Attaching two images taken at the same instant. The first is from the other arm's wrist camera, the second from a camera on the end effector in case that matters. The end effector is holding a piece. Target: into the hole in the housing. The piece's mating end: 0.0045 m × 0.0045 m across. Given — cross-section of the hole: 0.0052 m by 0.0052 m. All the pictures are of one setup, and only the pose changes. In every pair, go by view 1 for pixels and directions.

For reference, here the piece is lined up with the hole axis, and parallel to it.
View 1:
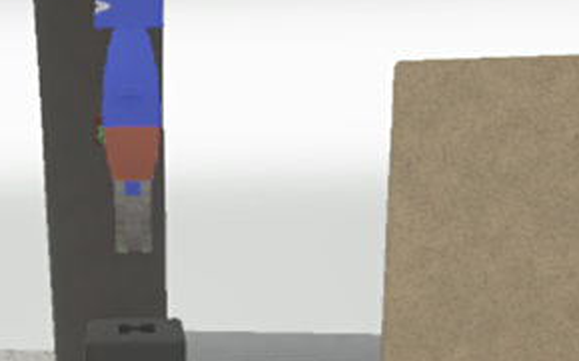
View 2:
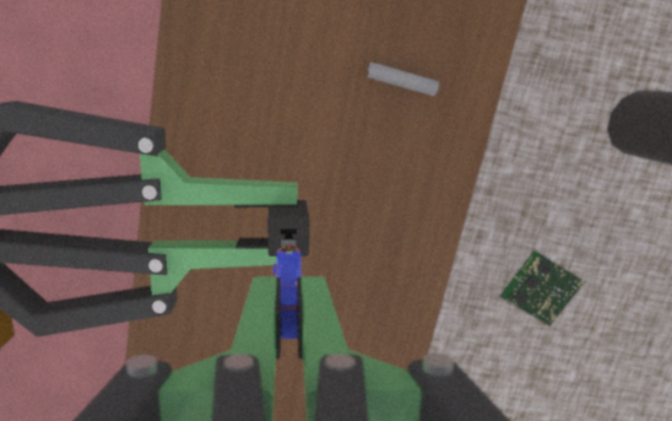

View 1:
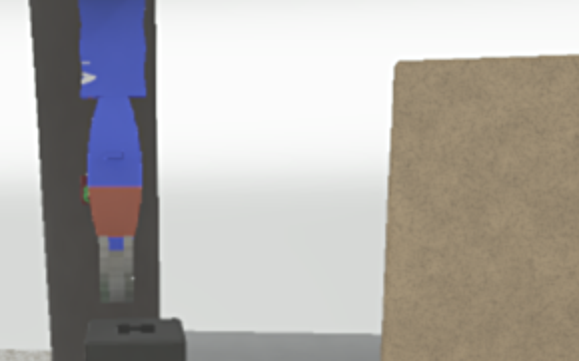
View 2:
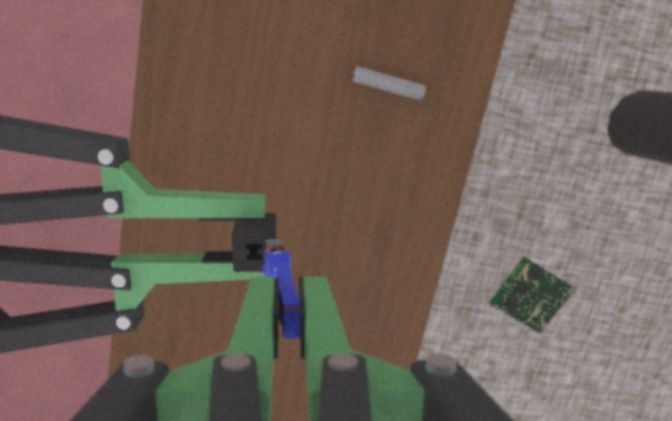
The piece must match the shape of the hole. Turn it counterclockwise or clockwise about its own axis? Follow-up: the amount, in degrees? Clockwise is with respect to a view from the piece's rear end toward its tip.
0°
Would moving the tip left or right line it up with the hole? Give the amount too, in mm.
Right, 2.4 mm
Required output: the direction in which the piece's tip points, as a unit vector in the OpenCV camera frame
[0.01, 0.98, 0.21]
